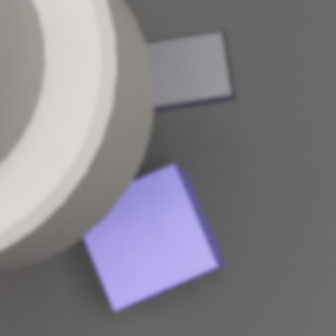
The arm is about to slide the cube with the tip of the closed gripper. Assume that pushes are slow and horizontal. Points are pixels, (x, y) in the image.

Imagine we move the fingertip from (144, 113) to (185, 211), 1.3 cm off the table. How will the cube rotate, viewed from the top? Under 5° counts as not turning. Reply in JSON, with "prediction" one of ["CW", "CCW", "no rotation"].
{"prediction": "CW"}
